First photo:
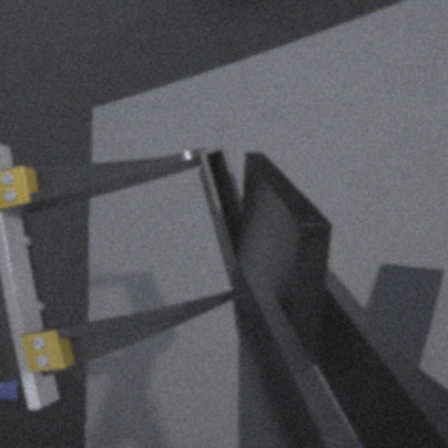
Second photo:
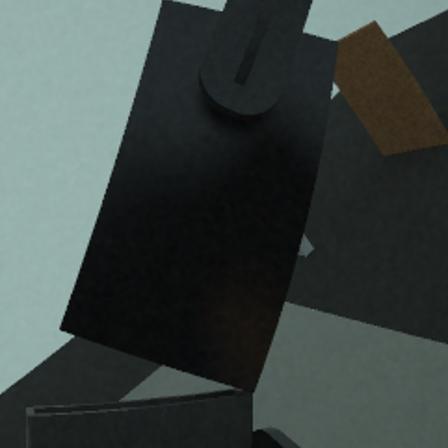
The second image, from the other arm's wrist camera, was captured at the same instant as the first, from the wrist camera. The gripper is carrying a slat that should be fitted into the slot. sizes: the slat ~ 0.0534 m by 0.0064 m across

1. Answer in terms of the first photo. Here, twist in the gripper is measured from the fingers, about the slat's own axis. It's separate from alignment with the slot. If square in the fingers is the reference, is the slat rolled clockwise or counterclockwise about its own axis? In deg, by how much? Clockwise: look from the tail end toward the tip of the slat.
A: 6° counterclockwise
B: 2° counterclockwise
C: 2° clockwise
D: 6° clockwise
D

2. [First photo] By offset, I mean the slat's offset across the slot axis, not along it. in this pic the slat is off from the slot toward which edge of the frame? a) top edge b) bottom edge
b

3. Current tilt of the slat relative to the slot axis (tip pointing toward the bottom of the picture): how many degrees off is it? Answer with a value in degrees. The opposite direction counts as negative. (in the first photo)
-21

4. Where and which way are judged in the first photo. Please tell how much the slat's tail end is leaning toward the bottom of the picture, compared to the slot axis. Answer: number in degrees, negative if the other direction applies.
21

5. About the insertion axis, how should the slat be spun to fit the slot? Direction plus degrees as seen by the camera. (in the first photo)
CCW 18°
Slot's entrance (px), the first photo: [232, 216]
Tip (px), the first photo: [249, 223]
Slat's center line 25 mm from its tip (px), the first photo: [257, 243]
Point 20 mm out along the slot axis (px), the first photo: [236, 210]
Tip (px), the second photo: [156, 361]
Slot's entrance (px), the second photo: [141, 403]
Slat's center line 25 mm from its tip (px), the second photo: [187, 270]
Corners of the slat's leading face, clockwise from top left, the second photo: [58, 330], [63, 328], [250, 389], [254, 393]
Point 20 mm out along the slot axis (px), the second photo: [140, 325]
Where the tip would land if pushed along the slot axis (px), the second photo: [157, 398]
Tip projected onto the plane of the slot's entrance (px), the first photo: [247, 225]
